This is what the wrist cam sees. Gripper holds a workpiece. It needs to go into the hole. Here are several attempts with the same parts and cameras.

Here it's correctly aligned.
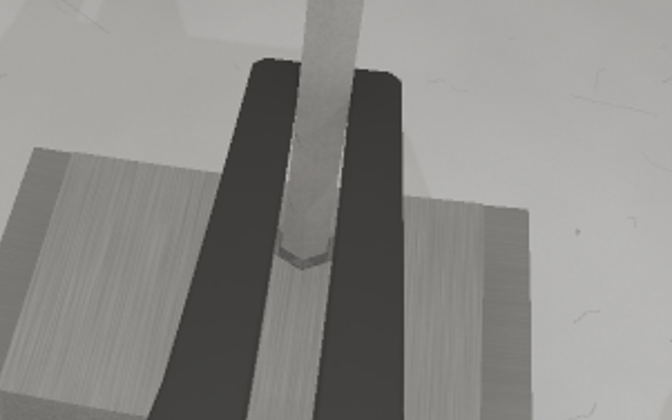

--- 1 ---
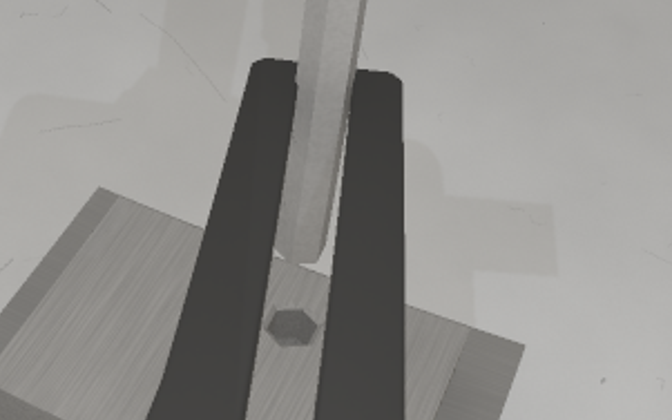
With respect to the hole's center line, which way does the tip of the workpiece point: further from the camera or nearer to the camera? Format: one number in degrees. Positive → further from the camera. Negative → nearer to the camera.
0

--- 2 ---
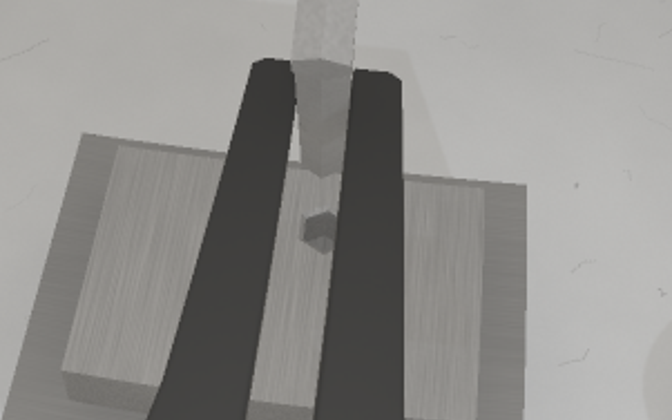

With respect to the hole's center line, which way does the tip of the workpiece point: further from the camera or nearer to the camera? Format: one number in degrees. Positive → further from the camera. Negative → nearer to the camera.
21

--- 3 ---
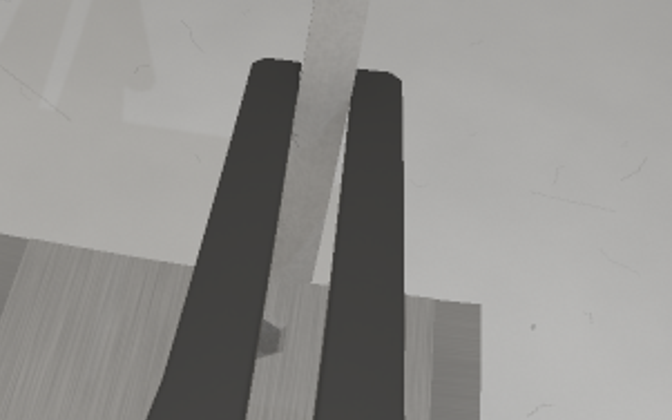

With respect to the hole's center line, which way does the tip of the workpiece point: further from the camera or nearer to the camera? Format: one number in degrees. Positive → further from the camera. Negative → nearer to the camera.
-8

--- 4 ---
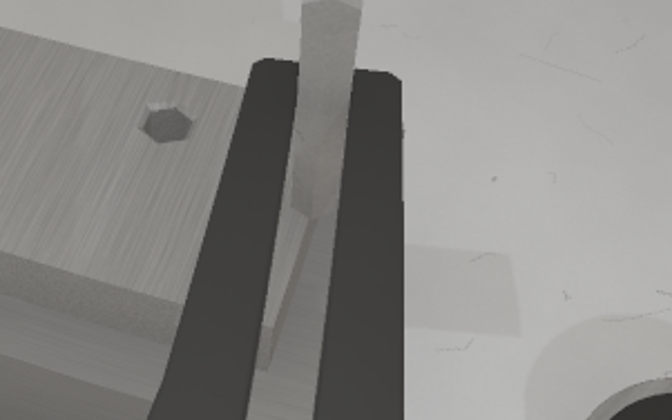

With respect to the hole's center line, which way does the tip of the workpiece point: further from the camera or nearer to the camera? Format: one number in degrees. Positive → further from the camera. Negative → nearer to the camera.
14

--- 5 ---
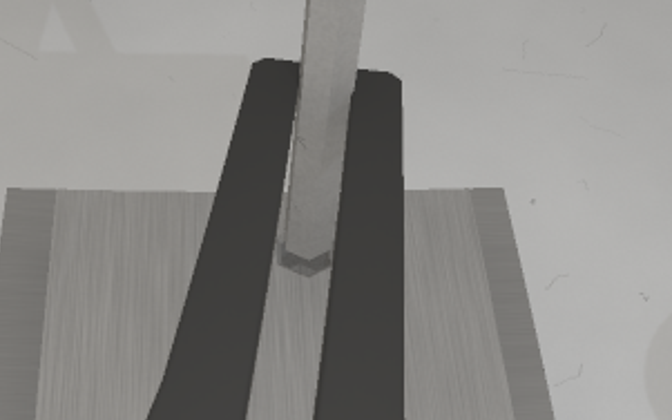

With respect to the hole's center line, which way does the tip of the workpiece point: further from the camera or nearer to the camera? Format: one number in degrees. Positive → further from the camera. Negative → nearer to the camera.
0

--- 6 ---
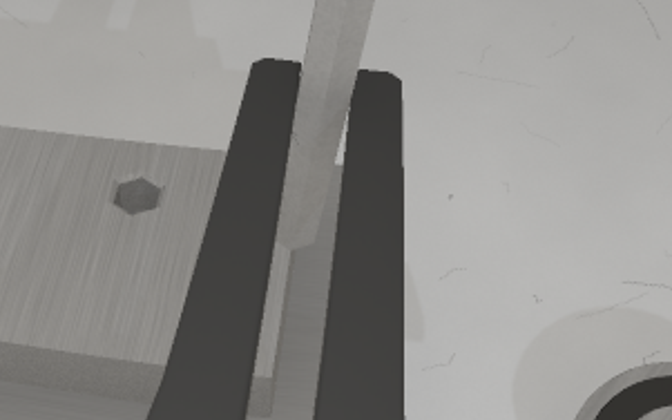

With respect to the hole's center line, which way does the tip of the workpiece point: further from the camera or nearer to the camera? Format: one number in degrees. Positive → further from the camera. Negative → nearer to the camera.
5

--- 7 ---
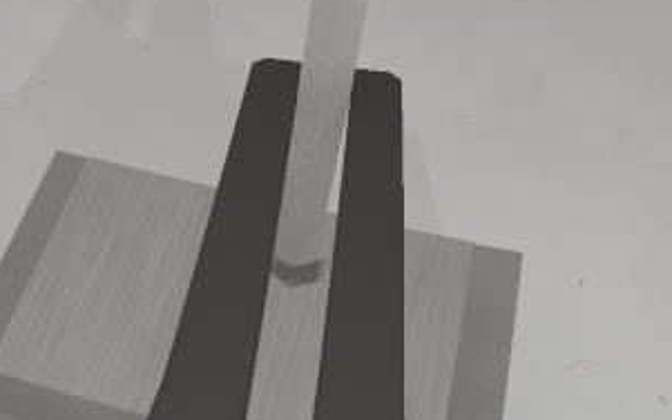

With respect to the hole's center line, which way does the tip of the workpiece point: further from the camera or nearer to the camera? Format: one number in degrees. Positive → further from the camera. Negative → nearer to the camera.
-2
